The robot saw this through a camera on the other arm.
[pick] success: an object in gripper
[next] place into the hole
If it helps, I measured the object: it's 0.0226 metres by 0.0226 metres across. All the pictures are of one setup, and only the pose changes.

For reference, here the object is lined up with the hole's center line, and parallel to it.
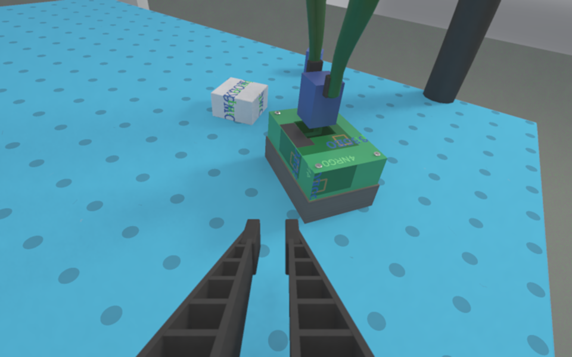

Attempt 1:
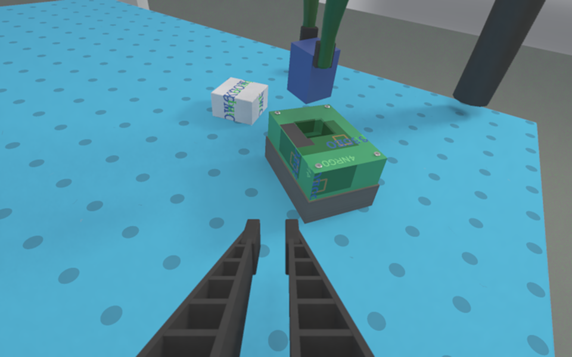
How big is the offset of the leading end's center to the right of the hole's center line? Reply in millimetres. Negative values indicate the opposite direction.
-8.3
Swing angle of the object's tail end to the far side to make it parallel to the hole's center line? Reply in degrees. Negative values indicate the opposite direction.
+4
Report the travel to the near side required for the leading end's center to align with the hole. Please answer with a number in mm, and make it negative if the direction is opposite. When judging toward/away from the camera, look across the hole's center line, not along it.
-4.6
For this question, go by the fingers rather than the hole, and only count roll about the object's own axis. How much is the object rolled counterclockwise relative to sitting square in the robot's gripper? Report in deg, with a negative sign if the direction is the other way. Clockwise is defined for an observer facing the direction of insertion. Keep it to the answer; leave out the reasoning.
+22
